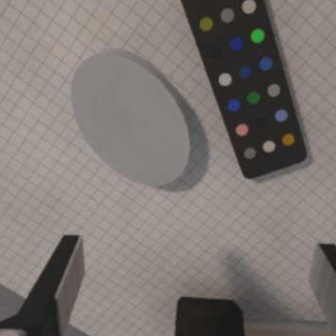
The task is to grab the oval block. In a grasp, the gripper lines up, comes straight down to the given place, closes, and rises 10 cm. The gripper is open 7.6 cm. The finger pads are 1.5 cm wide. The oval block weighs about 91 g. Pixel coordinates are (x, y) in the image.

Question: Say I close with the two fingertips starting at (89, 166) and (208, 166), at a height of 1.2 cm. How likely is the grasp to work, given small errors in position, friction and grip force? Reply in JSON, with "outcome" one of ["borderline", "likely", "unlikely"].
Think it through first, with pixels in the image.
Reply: Way in: clear.
The fingers overlap it by 1.5 cm from their tips.
They meet a corner or a slope.
That's too steep for friction to hold.
Answer: {"outcome": "unlikely"}
